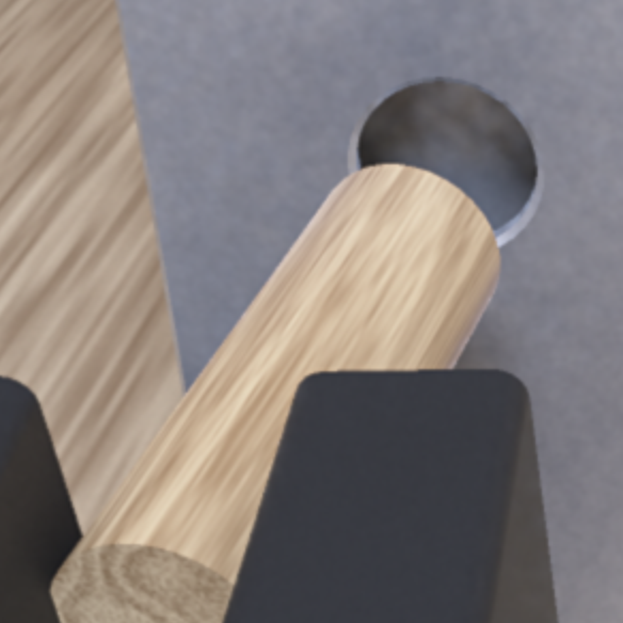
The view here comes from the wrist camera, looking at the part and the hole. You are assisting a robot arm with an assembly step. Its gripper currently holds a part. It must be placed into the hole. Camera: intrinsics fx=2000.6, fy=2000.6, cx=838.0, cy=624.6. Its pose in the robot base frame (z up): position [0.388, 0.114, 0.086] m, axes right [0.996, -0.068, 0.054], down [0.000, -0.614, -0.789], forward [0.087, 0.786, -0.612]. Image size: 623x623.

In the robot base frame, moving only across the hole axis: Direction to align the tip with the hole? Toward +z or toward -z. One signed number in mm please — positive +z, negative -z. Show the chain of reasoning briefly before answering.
Move to the right ≈ 1.2 mm, along [0.97, 0.00, -0.25]
Move away from the viewer ≈ 1.0 mm, along [-0.25, 0.00, -0.97]
z: 1.2 × -0.25 + 1.0 × -0.97 = -1.3 mm
Answer: -1.3

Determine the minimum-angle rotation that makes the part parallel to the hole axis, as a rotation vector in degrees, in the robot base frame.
[-3, 0, 13]

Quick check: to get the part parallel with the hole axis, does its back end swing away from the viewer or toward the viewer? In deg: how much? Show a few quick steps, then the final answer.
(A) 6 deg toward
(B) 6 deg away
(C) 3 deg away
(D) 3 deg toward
Tip at (410, 248)
30 mm back along its center line: (224, 543)
If it were straight, that would be at (351, 526)
The difference has a component of 50.8 px away from the viewer
At about 15.87 px/mm, that's 50.8 / 15.87 = 3.2 mm
Its back end leans asin(3.2 / 30) = 6° that way, so its tip points toward the viewer
Answer: A

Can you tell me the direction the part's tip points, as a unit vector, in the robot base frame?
[0.22, 0.97, 0.05]

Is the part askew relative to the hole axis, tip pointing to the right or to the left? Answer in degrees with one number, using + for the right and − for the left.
11

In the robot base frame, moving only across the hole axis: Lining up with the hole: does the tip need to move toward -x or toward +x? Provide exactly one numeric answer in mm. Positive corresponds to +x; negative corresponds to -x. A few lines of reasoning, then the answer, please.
Move to the right ≈ 1.2 mm, along [0.97, 0.00, -0.25]
Move away from the viewer ≈ 1.0 mm, along [-0.25, 0.00, -0.97]
x: 1.2 × 0.97 + 1.0 × -0.25 = 0.9 mm
Answer: 0.9

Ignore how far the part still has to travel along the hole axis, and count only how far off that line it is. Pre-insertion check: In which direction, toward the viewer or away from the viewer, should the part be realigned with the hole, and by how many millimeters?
Away from the viewer, 1.0 mm

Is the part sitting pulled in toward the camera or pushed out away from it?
Pulled in toward the camera, 1.0 mm.
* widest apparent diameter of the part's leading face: 191 px
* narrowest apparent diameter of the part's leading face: 148 px
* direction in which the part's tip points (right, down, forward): [0.15, -0.64, 0.75]
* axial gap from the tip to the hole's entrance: 14.1 mm
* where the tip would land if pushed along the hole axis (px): (431, 151)
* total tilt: 13 deg
